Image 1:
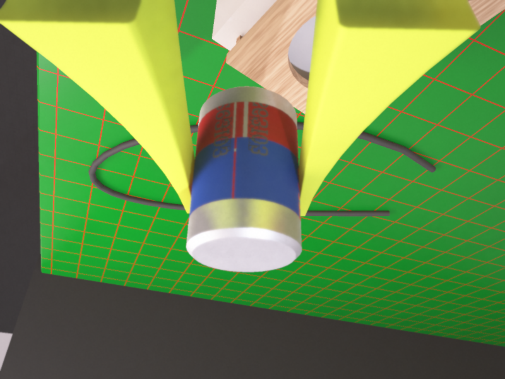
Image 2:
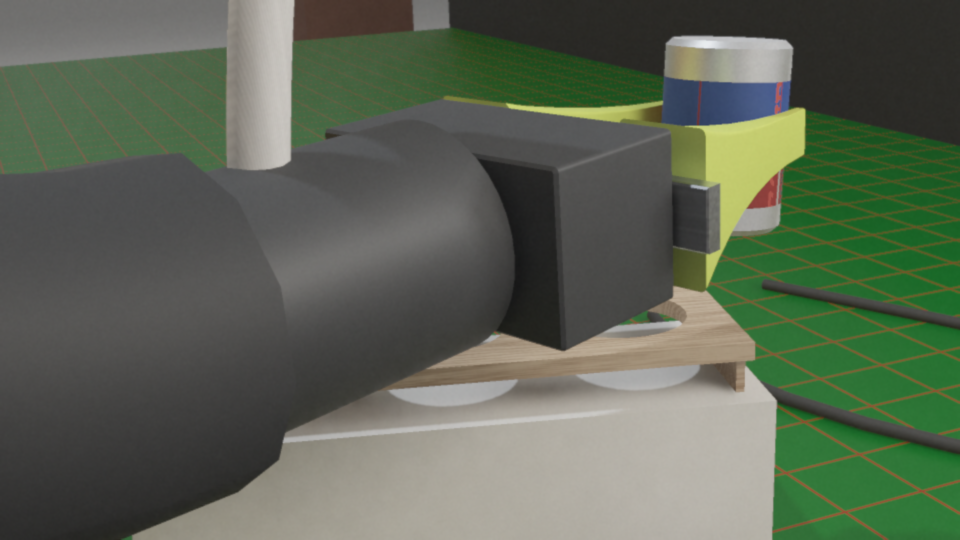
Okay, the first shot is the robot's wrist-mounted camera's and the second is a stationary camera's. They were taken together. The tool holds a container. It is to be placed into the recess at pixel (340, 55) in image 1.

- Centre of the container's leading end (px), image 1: (248, 116)
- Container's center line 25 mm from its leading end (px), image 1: (246, 169)
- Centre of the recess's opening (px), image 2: (618, 314)
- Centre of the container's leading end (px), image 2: (716, 225)
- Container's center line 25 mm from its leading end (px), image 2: (721, 148)
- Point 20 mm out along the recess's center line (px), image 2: (618, 260)
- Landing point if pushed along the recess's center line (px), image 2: (714, 339)
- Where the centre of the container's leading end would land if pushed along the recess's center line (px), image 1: (251, 52)
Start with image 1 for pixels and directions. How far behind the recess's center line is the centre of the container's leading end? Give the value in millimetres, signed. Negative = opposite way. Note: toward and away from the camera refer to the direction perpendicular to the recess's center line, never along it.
-5.2
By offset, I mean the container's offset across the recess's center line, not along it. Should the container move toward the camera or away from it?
away
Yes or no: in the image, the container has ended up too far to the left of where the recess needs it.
Yes
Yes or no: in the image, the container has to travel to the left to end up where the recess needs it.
No
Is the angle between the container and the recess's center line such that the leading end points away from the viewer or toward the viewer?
Toward
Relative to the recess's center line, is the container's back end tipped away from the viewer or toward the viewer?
Away
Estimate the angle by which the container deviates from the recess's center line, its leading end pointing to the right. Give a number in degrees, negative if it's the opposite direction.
0
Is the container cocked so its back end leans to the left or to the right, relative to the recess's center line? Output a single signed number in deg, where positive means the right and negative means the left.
0
